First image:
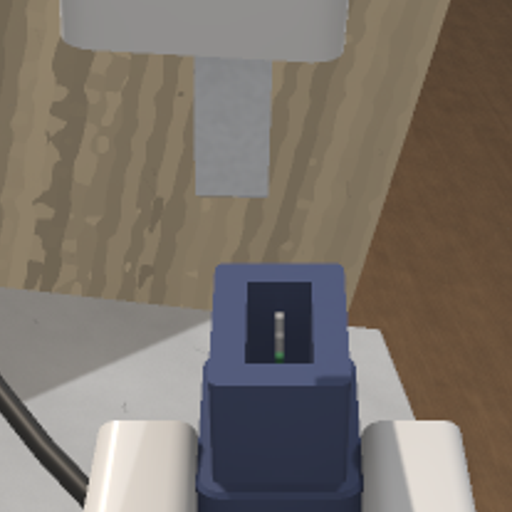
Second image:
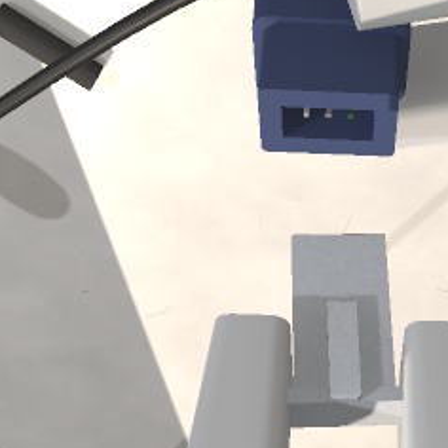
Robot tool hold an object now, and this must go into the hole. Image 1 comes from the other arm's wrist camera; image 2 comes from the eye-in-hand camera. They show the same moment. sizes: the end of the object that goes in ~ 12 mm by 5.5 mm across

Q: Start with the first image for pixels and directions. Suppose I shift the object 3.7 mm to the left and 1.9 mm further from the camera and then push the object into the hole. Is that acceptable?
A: Not yet. That move goes the wrong way. Swing the object's rear end 4 degrees further from the camera, pivoting on its tip. Shift the object 3.7 mm to the right and 1.9 mm further from the camera. Then push it straight in.
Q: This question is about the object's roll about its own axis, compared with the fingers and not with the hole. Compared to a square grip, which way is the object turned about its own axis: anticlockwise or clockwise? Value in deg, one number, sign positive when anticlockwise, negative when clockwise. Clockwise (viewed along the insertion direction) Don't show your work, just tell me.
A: 0
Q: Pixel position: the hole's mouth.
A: (279, 321)
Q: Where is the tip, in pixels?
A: (233, 155)
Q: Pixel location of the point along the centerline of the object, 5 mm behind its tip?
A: (233, 98)
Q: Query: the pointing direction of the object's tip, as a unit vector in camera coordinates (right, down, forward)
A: [-0.03, 0.70, 0.71]
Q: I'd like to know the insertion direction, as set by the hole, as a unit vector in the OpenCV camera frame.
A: [0.00, 0.75, 0.67]
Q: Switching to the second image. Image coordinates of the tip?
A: (337, 245)
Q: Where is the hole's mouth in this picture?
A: (328, 124)
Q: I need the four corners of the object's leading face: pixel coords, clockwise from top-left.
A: (291, 233), (385, 231), (383, 258), (292, 259)
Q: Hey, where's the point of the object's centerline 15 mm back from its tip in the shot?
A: (342, 343)
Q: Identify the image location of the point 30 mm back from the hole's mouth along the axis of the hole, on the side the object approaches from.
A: (318, 313)
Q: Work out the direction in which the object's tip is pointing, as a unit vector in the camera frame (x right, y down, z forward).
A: [-0.05, -0.87, 0.48]
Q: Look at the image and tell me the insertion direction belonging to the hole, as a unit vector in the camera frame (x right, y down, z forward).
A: [0.02, -0.89, 0.46]
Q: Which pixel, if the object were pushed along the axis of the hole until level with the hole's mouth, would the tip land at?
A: (342, 143)
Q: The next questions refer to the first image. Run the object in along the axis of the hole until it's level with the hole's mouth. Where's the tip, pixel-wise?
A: (237, 334)
